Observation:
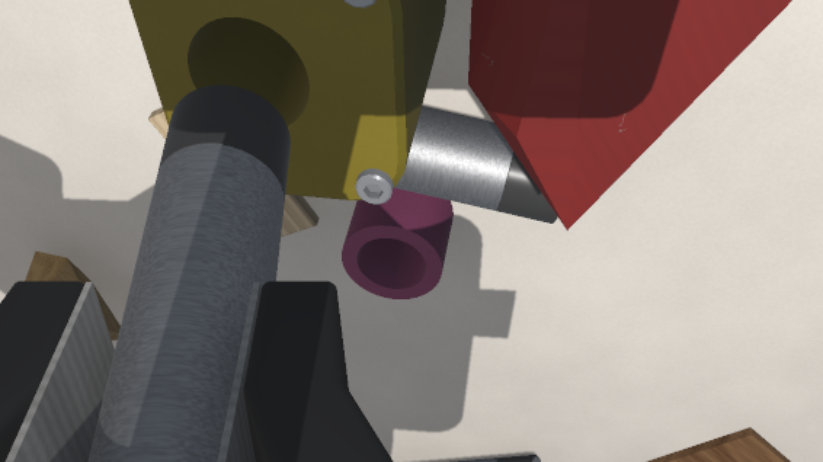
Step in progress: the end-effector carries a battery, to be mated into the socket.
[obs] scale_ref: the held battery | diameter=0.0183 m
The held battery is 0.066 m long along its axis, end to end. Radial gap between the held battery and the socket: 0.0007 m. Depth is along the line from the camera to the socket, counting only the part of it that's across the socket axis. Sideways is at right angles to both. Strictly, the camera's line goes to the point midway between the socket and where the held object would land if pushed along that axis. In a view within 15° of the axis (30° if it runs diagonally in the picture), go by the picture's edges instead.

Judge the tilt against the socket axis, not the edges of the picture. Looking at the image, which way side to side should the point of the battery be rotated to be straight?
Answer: Right
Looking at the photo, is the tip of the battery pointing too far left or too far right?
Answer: It's pointing too far left.
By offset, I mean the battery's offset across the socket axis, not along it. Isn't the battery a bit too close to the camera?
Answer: No
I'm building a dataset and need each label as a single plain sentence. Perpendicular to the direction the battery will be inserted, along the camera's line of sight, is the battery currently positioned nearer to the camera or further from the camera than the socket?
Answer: It is positioned further from the camera.
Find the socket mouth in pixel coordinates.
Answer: (248, 77)
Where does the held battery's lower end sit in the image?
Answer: (231, 136)
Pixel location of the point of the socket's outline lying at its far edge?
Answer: (228, 120)
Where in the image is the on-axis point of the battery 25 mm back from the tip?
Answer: (211, 253)
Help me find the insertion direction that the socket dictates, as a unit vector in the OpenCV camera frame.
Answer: [0.18, -0.82, 0.55]
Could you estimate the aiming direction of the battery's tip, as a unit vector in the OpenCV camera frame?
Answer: [0.00, -0.83, 0.55]
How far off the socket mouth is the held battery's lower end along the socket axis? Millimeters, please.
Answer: 11 mm
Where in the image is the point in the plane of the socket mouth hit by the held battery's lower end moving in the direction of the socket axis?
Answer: (250, 93)
